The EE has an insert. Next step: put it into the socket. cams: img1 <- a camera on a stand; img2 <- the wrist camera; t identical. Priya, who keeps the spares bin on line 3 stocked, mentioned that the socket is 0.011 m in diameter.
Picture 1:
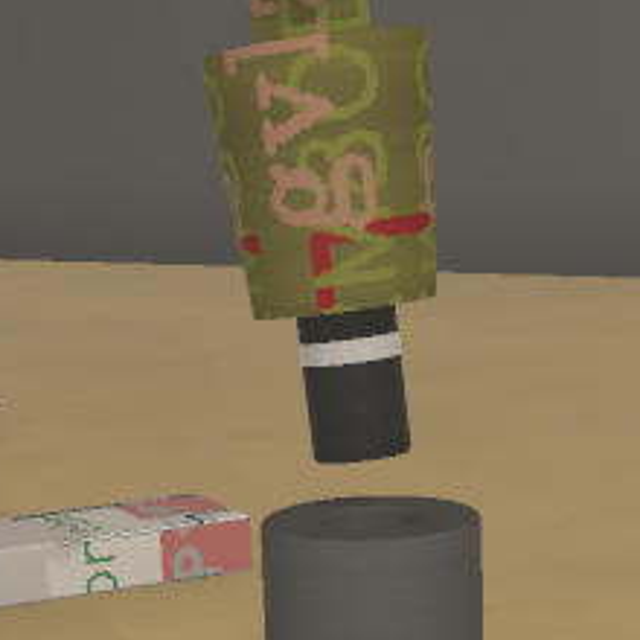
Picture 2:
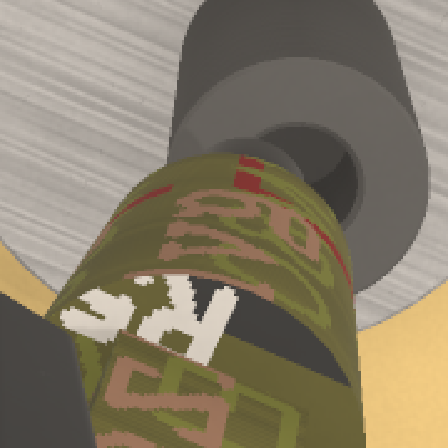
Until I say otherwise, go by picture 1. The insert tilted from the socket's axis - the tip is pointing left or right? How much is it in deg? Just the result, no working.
5.0 deg right

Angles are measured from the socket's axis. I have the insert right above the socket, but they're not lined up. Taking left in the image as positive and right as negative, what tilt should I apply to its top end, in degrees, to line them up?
-5.0°

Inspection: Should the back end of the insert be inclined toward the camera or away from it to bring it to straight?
The back end should be inclined 4.0° toward the camera.

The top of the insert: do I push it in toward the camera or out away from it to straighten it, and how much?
In toward the camera, 4.0 degrees

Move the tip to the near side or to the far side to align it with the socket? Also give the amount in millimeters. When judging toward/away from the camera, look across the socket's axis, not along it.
4.7 mm to the near side

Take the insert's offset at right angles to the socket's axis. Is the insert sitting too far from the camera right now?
Yes
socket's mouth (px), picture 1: (370, 516)
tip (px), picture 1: (362, 456)
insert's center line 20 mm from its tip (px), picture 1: (340, 271)
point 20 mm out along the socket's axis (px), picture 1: (364, 330)
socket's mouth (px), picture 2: (296, 186)
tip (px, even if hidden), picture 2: (246, 193)
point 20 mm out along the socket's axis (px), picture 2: (302, 267)
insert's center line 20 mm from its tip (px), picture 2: (220, 290)
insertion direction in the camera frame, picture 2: [0.06, -0.29, 0.95]
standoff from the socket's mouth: 5.8 mm
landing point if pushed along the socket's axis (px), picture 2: (246, 172)
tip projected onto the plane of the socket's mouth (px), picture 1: (364, 508)

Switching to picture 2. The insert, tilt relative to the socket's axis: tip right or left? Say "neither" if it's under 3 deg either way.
right

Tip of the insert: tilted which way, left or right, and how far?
5.7° to the right

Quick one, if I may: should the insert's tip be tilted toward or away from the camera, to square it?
Away
